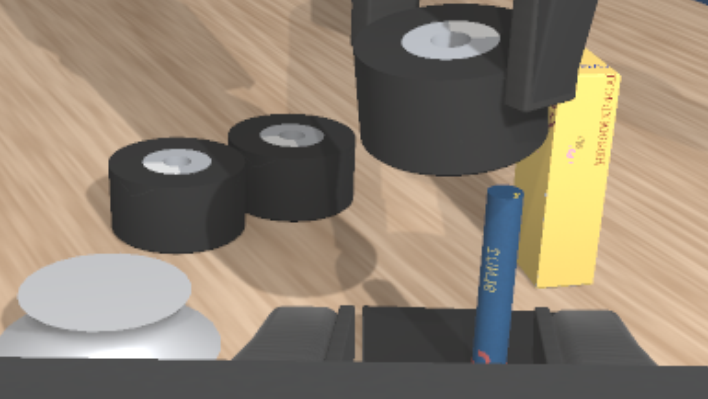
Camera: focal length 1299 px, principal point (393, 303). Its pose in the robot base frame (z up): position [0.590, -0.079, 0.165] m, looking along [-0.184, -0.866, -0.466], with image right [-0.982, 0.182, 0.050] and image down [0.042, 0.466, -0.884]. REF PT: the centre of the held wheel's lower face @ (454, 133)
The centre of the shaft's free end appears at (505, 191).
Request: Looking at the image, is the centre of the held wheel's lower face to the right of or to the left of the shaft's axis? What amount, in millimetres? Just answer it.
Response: 12.0 mm left

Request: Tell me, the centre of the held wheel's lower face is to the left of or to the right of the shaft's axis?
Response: left

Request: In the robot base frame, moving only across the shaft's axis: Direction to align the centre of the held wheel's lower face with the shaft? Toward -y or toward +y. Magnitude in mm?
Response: 0.8 mm +y

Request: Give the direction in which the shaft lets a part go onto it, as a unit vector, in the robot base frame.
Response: [0.00, 0.00, -1.00]

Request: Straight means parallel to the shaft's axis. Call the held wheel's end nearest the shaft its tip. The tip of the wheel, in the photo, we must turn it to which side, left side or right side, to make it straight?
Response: left

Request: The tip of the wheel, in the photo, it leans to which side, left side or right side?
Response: right

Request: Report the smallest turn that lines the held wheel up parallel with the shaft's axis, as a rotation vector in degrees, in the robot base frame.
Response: [5, -7, 0]

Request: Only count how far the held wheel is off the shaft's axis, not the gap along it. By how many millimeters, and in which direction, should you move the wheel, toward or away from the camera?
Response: 2.6 mm away from the camera

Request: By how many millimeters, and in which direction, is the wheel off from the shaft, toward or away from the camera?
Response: 2.6 mm toward the camera

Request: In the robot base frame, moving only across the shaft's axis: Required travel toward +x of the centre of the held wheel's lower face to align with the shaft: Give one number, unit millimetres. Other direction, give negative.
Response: -12.3

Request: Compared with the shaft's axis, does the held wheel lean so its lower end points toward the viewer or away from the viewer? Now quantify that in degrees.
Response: 7° away

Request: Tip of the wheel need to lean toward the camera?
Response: Yes
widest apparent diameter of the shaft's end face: 37 px
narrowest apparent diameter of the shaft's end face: 14 px
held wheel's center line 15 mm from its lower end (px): (451, 67)
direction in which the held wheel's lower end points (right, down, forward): [0.06, 0.83, 0.56]
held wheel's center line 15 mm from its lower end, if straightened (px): (459, 64)
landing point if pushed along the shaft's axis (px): (449, 191)
